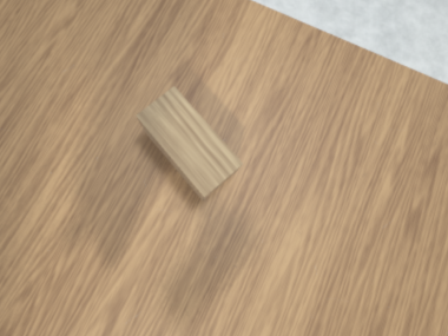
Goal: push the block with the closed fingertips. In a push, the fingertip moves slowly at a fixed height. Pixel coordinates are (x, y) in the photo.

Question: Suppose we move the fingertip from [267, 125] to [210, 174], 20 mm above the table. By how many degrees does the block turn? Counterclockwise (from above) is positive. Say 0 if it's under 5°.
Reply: -39
